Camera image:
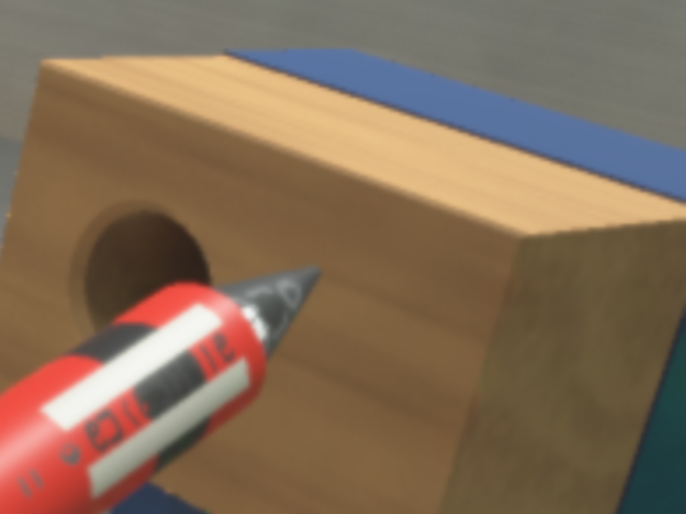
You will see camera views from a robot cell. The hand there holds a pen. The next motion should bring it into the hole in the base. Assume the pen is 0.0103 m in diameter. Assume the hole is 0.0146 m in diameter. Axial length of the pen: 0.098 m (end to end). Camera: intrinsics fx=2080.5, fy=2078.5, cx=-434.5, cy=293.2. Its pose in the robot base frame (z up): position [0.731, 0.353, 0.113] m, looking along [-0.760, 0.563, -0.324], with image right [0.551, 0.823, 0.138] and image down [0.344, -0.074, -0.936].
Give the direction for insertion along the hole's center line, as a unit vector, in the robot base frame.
[0.00, 1.00, 0.00]

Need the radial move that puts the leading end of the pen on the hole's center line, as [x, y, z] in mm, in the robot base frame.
[-23.5, 0.0, -11.0]

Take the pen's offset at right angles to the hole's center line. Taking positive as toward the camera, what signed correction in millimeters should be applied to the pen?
-25.9 mm

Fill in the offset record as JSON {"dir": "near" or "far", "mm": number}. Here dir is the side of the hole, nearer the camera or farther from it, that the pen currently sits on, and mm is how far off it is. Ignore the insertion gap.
{"dir": "near", "mm": 25.9}

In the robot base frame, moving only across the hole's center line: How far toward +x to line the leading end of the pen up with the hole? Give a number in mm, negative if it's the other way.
-23.5

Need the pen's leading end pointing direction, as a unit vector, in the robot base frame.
[-0.17, 0.95, 0.25]

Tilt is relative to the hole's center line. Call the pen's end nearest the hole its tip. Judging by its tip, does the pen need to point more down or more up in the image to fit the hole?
down

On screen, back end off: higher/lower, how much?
Lower, 17°

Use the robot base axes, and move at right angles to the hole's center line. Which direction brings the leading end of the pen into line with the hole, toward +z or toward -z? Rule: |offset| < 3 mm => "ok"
-z

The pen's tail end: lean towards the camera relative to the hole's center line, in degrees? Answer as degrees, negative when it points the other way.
+3

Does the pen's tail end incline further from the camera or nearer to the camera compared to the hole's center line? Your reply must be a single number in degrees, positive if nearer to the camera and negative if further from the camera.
+3

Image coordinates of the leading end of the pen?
(315, 272)

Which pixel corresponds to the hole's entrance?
(139, 291)

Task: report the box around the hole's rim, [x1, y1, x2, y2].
[77, 211, 204, 372]

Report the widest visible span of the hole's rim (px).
161 px

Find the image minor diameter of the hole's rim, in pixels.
127 px

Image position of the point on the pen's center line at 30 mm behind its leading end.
(90, 427)

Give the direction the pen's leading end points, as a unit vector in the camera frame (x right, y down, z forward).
[0.73, -0.36, 0.59]

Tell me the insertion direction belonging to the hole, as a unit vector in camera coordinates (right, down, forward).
[0.82, -0.07, 0.56]

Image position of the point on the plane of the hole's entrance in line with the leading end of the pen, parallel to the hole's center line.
(393, 263)
